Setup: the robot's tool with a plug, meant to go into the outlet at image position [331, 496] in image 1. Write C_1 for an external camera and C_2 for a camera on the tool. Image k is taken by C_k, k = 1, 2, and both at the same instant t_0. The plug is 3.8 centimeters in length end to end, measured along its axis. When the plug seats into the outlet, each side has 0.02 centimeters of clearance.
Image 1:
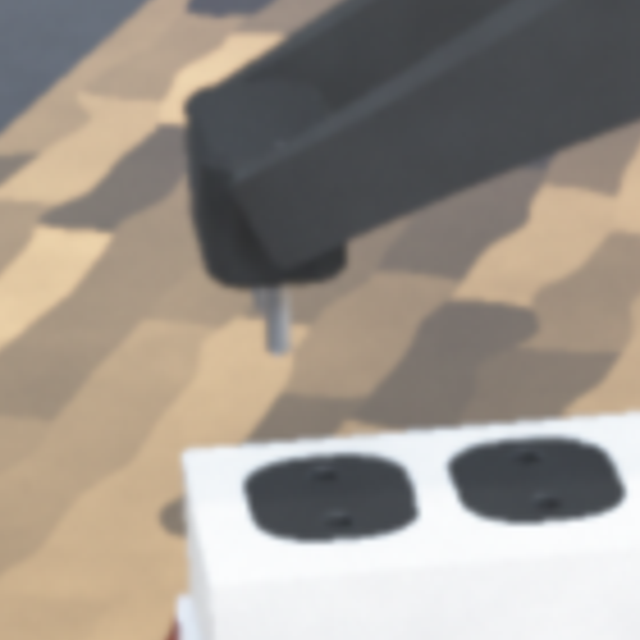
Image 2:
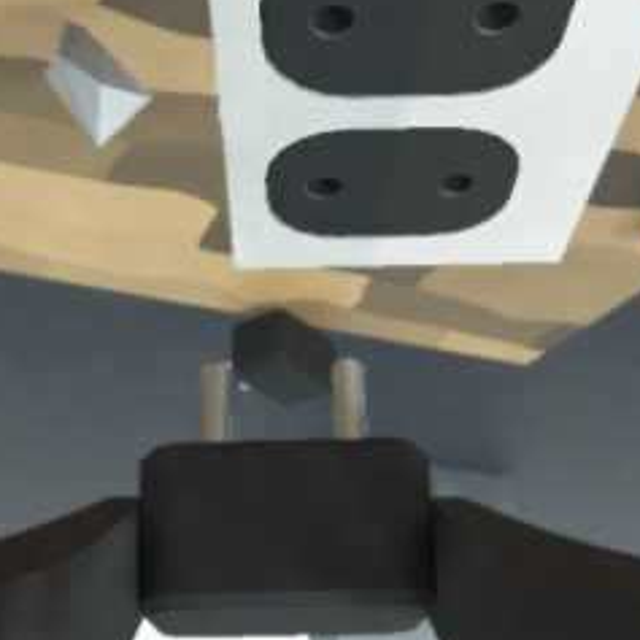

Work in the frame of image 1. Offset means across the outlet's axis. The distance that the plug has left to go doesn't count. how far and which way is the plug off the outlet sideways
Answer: 9 mm left
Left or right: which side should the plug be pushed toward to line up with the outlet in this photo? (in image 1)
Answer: right
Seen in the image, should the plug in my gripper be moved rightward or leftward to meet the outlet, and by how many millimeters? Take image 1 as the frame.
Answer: Rightward, 9 mm
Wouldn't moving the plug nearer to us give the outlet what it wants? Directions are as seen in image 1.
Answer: Yes
